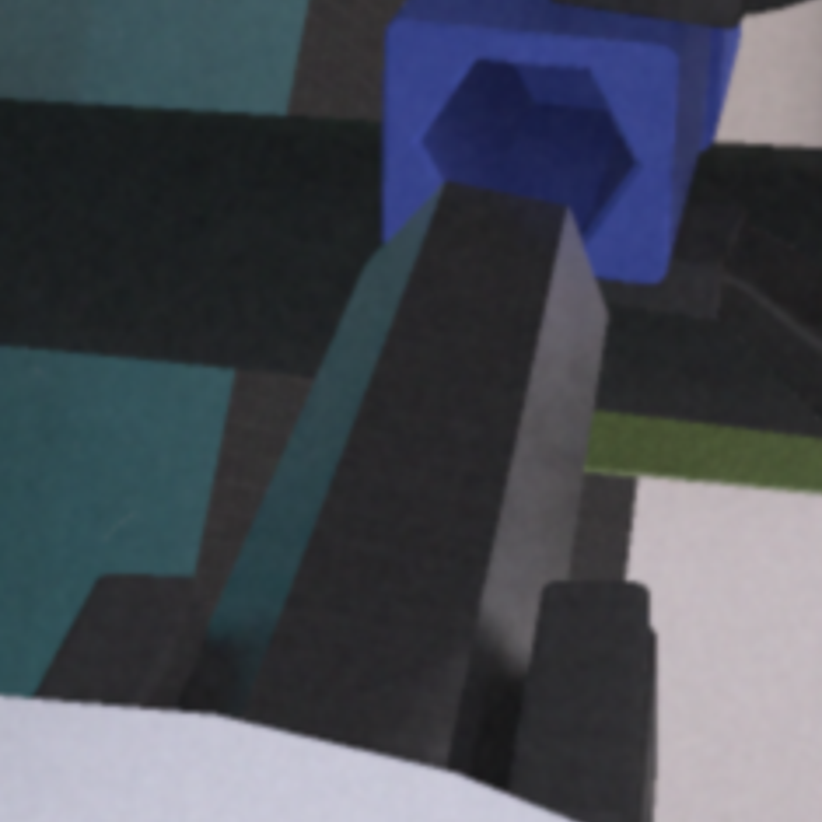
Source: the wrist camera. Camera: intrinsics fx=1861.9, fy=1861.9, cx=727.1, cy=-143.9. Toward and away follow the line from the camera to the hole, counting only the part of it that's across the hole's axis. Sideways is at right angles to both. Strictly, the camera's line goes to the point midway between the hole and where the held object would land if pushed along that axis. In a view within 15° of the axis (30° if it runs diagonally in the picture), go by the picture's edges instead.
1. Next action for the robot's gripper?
Swing the grasped workpiece's tail end 4° to the left and 5° further from the camera, pivoting on its tip. Twist it 9° anticlockwise, as seen from its tail end. Shift the grasped workpiece 2 mm to the left and 1 mm nearer to the camera. Then guide it straight in.
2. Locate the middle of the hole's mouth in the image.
[526, 155]
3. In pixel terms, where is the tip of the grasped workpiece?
[488, 282]
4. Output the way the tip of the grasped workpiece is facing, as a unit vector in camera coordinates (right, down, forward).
[0.01, -0.24, 0.97]
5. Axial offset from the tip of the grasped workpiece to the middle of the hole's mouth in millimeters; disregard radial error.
22 mm
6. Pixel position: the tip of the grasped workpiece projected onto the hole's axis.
[472, 269]
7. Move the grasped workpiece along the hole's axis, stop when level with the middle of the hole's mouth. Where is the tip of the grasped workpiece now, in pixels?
[540, 166]
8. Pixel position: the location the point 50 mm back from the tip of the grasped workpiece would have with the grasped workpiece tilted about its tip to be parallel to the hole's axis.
[302, 698]
